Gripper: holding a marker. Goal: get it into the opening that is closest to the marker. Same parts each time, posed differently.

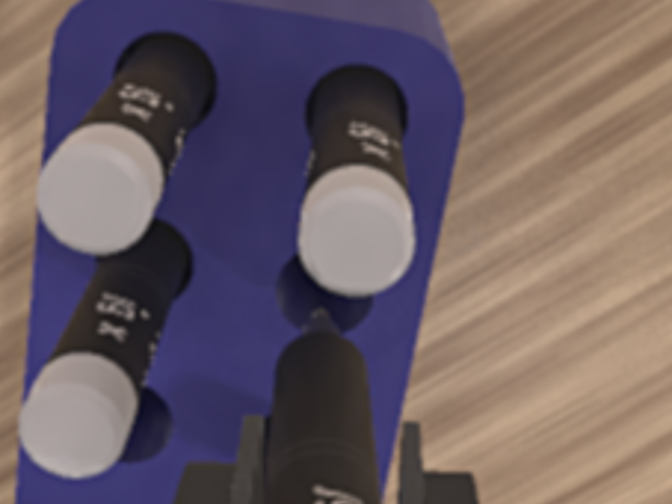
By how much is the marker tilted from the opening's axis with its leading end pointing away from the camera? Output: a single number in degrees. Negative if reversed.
5
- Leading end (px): (320, 311)

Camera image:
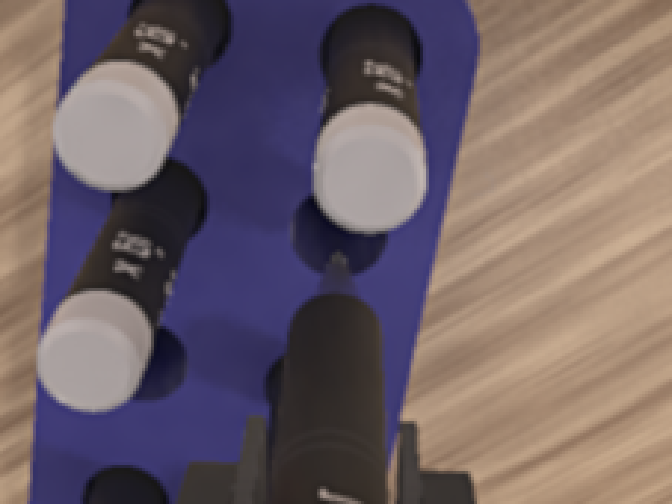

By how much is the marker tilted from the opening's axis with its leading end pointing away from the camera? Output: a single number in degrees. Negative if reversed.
0
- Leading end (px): (338, 256)

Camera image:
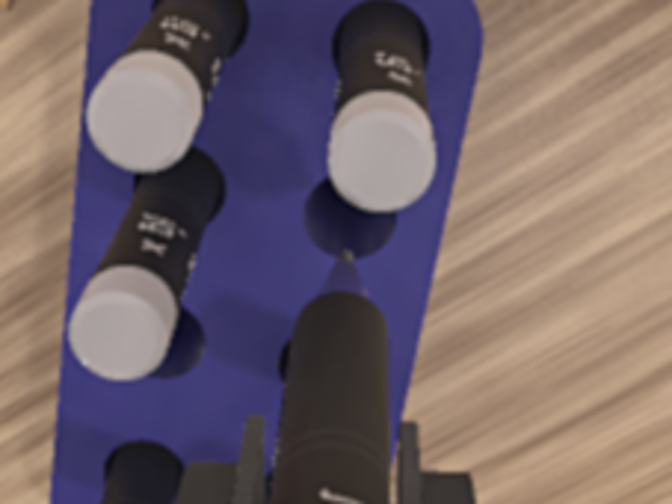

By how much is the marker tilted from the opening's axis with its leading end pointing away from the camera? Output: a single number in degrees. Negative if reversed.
0
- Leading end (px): (345, 253)
